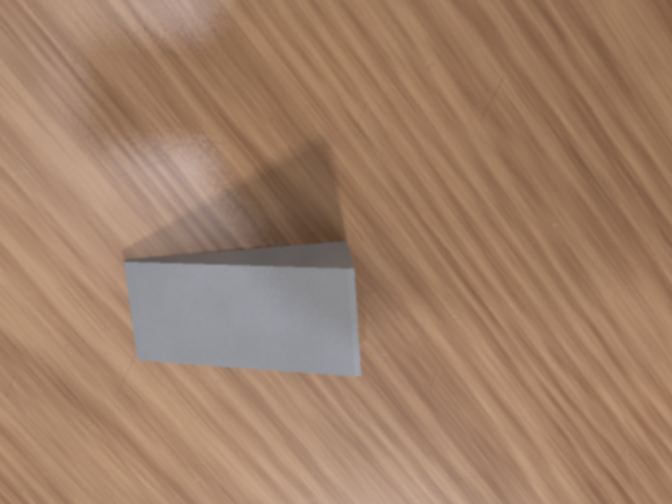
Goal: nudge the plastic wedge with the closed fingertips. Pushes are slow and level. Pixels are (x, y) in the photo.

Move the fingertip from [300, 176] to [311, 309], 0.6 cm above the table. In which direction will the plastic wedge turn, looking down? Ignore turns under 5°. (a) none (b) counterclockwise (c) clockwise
c
